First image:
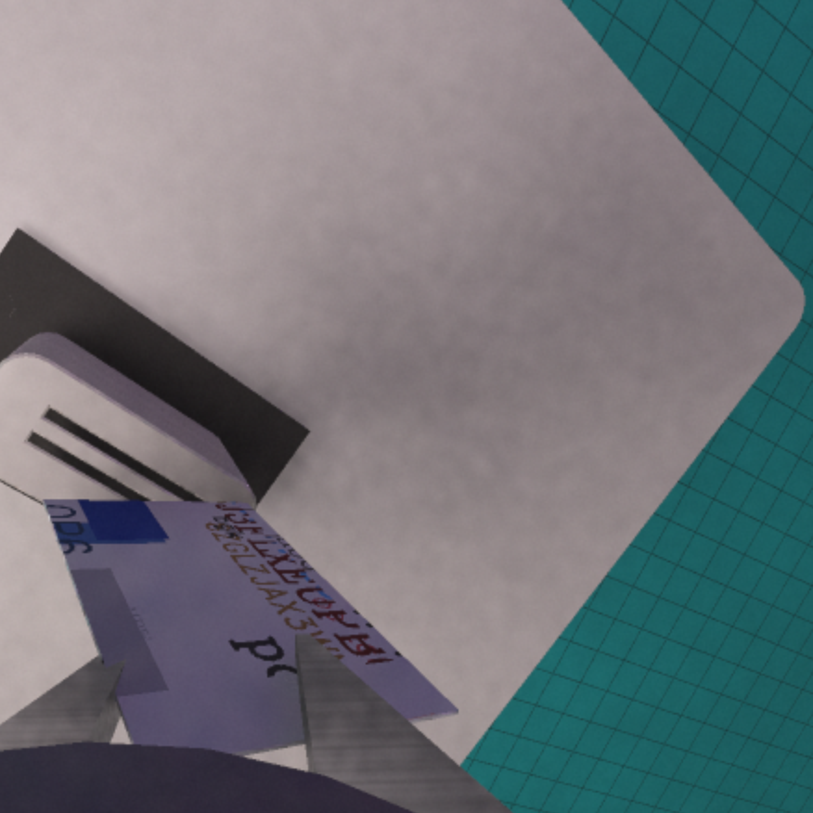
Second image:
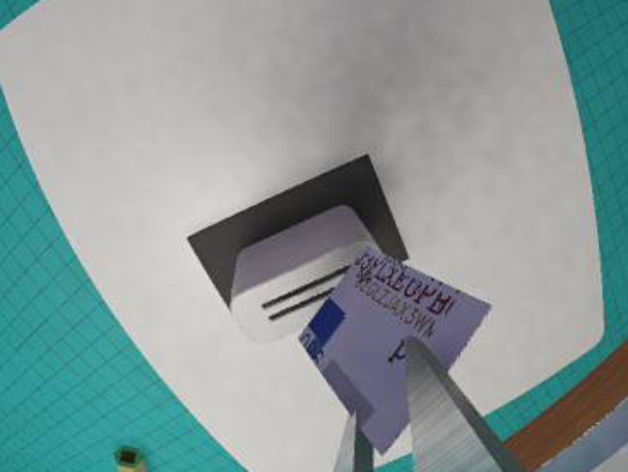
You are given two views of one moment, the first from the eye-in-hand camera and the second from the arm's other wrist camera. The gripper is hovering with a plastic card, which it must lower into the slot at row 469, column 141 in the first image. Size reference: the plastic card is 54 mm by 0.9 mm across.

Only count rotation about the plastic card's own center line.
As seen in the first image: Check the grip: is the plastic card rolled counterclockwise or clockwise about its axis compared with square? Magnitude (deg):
clockwise, 14 deg
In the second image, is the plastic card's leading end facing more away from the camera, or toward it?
away
